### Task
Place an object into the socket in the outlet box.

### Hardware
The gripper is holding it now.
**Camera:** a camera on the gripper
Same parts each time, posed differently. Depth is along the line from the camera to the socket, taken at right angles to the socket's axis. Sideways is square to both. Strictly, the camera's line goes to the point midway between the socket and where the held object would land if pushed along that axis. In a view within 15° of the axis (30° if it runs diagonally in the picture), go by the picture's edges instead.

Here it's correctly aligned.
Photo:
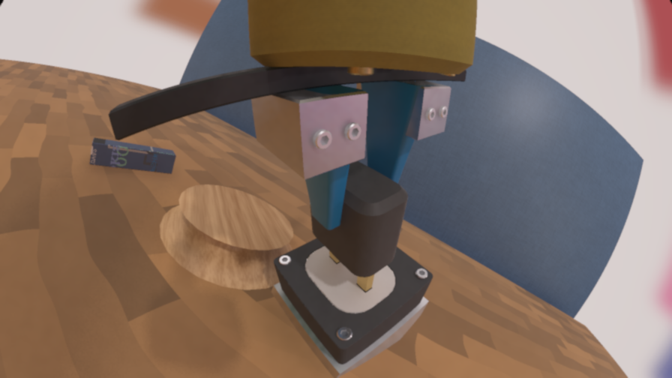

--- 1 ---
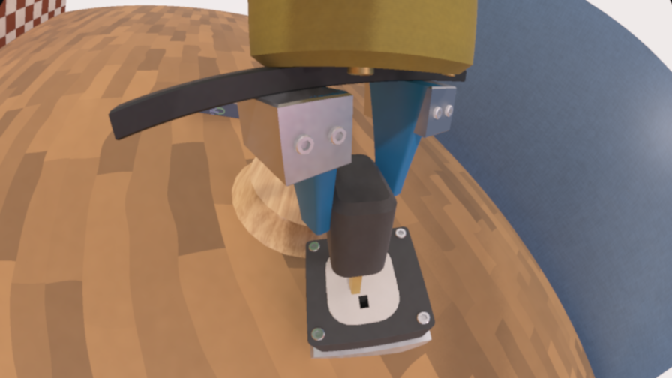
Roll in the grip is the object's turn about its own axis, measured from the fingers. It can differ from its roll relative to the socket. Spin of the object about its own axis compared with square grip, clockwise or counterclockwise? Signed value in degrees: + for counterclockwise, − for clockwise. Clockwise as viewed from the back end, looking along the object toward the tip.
-30
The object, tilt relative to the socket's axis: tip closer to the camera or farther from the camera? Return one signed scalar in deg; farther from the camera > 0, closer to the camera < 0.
-11
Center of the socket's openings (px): (360, 281)
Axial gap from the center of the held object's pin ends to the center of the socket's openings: 5.3 mm

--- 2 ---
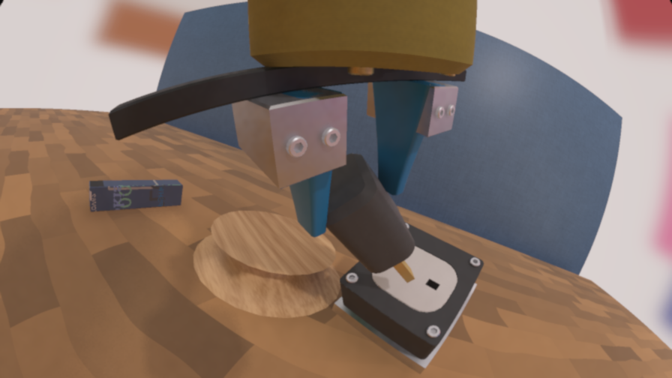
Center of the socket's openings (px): (415, 274)
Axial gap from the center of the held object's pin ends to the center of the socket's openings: 12.7 mm

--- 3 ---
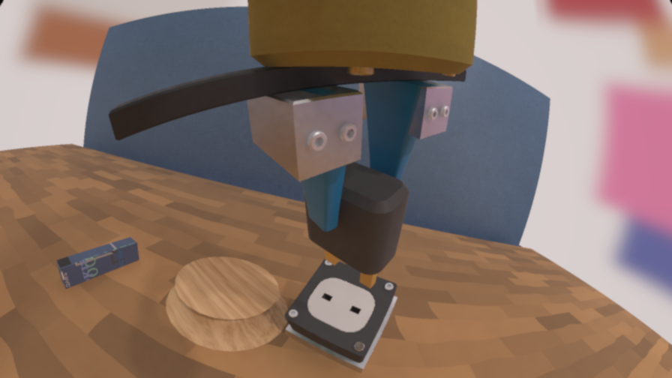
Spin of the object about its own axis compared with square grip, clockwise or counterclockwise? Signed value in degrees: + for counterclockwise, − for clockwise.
+12
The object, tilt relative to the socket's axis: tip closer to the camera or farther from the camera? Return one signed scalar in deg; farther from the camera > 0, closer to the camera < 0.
-5
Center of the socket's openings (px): (341, 303)
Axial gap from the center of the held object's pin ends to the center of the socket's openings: 53.4 mm
